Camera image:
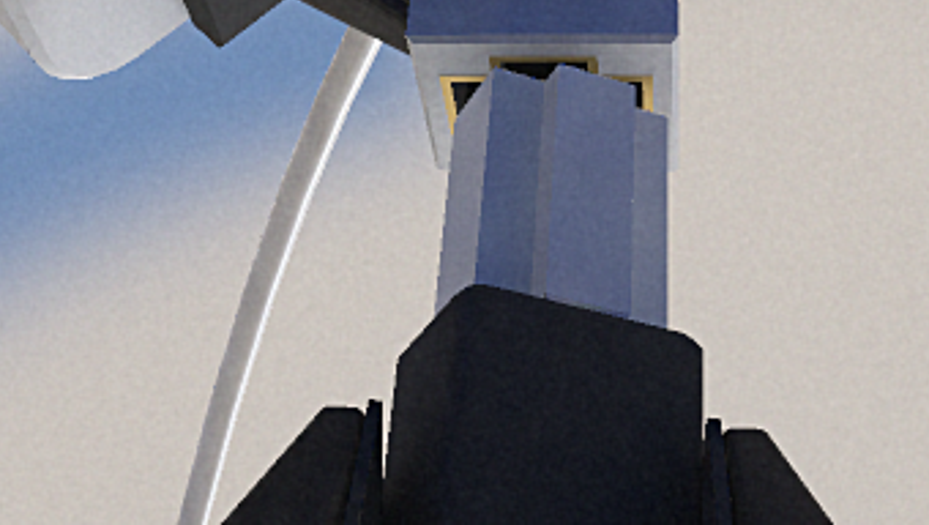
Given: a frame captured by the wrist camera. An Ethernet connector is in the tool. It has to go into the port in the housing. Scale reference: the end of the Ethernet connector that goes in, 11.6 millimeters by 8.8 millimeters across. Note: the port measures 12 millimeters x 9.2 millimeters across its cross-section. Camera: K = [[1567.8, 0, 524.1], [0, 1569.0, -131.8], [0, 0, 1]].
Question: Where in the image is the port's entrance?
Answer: [549, 111]
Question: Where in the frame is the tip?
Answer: [560, 115]
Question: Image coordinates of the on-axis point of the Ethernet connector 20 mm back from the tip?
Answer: [542, 434]
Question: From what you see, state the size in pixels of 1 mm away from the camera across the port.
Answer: 8.4
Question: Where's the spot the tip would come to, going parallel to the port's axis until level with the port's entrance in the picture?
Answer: [561, 93]
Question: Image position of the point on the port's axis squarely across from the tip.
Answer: [548, 132]
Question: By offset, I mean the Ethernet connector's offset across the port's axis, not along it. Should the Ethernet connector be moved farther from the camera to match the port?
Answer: Yes
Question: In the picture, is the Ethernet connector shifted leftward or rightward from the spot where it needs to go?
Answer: It's shifted rightward.
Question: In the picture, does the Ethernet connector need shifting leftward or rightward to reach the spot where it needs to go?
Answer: It needs shifting leftward.
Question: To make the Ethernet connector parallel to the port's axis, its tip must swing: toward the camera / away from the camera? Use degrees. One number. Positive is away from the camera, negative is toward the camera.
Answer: -0.1
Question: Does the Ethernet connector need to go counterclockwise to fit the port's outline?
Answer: Yes
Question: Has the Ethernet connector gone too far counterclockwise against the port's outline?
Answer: No
